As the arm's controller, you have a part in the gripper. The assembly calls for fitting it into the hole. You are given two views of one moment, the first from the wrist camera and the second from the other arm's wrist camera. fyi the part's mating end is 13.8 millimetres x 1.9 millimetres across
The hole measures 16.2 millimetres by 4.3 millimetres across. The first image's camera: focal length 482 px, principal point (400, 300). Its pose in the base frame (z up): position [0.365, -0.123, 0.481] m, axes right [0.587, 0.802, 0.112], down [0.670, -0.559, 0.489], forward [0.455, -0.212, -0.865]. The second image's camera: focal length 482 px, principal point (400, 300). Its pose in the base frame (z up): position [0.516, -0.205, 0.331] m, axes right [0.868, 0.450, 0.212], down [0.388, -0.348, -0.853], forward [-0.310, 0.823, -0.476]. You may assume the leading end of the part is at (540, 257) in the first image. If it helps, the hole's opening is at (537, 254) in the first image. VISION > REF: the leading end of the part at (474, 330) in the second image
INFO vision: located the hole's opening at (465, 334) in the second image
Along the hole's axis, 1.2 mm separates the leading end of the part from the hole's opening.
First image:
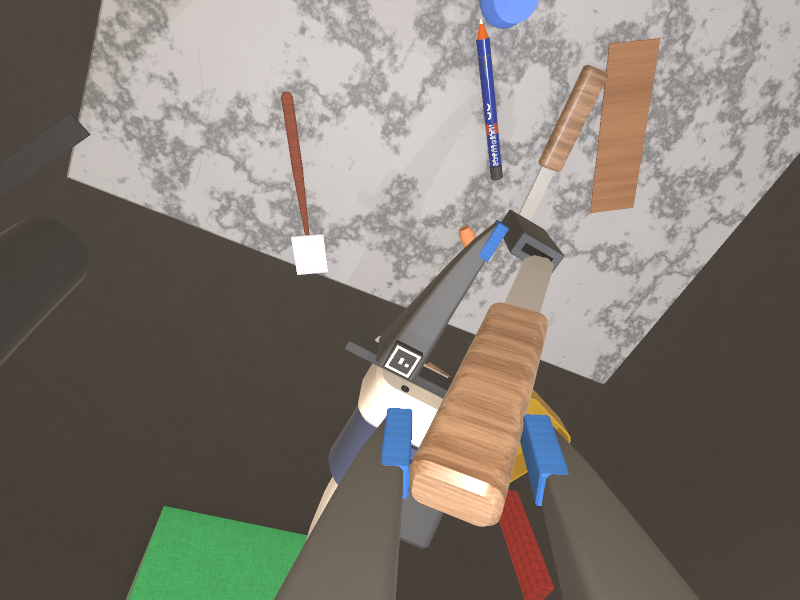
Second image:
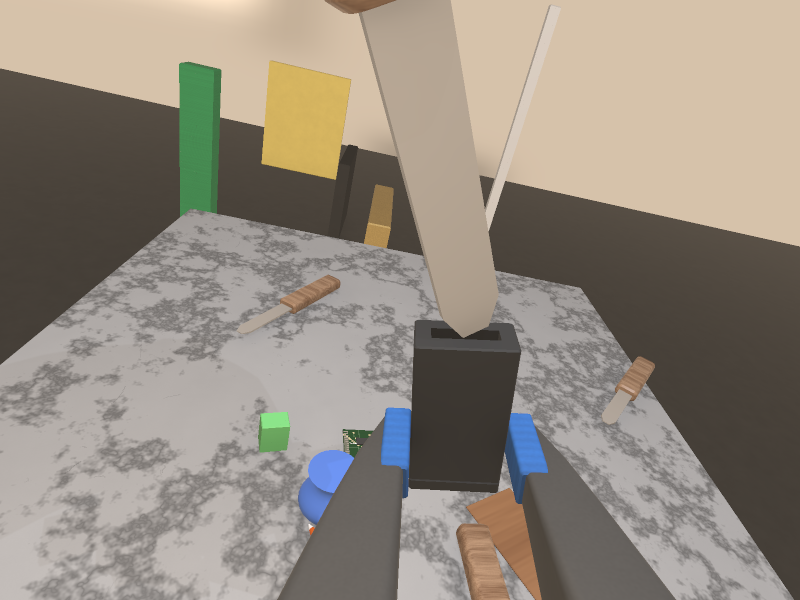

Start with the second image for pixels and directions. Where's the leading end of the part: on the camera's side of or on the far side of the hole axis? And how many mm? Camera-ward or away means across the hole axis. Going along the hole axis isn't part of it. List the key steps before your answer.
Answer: The second image: tip at (474, 330), hole at (465, 334)
The first image: tip at (540, 257), hole at (537, 254)
Let g be the gap along the axis, d the offset away from the second image's camera, and s the offset to the right in the second image
s ≈ 2.0 mm
In the second image it looks 1.0 mm out along the axis: 0.85 g + 0.53 d - 0.01 s = 1.0
In the first image it looks 0.6 mm across the axis (right is positive): 0.95 d + 0.31 s = 0.6
Solving: g = 1.2 mm, d = 0.0 mm
Answer: 0.0 mm

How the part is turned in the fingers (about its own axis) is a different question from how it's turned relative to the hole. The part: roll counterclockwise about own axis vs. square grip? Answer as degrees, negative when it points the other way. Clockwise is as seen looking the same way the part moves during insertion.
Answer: -6

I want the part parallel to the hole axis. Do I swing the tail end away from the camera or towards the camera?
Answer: away

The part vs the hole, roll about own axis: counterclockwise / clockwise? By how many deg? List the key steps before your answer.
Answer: Across its tip, its midline runs from (462, 336) to (487, 325)
Matched to the hole, that would run from (460, 333) to (489, 328)
So it's rolled about 22° counterclockwise
Answer: 22 degrees counterclockwise
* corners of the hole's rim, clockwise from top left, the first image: (526, 242), (553, 258), (548, 265), (520, 250)
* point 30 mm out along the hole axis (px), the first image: (551, 276)
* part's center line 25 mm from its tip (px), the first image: (533, 276)
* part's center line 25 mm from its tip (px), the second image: (455, 242)
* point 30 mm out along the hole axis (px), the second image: (477, 211)
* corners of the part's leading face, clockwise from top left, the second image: (461, 335), (486, 323), (488, 326), (463, 338)
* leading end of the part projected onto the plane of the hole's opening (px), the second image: (474, 335)
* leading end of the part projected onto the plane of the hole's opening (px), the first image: (540, 256)
